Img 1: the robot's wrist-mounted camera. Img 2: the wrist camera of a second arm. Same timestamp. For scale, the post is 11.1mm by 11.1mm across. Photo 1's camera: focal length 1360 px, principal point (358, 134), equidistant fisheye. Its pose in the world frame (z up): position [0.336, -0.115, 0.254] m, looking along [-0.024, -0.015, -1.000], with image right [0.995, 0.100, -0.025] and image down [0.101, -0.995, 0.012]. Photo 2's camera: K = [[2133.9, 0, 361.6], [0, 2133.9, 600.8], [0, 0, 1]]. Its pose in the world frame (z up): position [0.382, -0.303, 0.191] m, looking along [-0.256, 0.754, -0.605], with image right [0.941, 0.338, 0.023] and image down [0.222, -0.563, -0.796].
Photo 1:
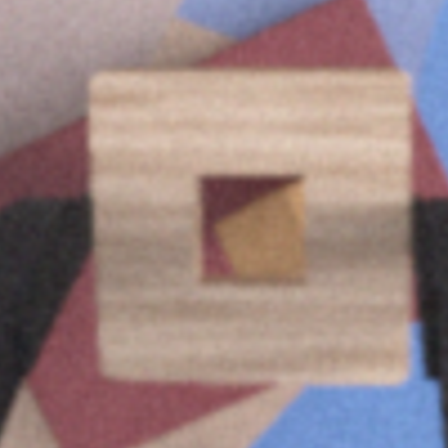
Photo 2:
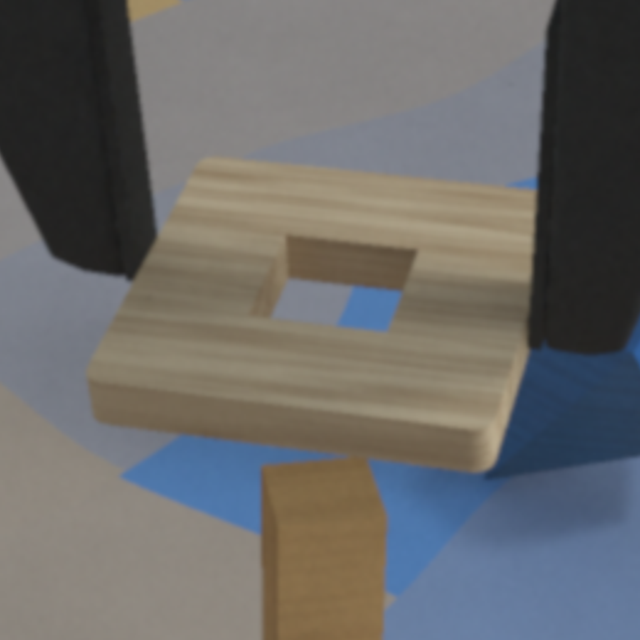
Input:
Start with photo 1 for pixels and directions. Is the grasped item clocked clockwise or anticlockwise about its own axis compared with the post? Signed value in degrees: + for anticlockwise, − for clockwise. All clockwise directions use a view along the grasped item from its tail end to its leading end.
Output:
-25
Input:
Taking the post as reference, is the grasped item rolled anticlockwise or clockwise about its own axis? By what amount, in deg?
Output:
clockwise, 25°
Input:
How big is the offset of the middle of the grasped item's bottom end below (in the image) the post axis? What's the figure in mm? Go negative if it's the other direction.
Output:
-4.5
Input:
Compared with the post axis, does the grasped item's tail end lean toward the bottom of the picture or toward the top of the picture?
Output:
down
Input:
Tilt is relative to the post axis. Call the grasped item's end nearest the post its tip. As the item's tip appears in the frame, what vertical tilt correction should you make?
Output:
Tip tilted down
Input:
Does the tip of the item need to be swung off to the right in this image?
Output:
No.
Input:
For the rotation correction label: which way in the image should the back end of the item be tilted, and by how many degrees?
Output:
Right, 2°
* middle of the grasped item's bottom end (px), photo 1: (254, 222)
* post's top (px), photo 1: (267, 245)
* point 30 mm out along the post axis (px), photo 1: (243, 270)
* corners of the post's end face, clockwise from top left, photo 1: (213, 226), (286, 192), (321, 265), (248, 298)
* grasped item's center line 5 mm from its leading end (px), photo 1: (249, 230)
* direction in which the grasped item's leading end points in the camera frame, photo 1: [0.06, -0.14, 0.99]
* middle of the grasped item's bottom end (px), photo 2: (337, 326)
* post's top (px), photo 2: (323, 490)
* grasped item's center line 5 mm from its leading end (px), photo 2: (334, 284)
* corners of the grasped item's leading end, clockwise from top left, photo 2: (206, 198), (565, 236), (490, 477), (87, 424)
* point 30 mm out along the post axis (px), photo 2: (327, 223)
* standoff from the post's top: 16.5 mm
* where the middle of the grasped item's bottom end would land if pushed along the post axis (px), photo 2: (334, 466)
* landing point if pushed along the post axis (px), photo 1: (267, 212)
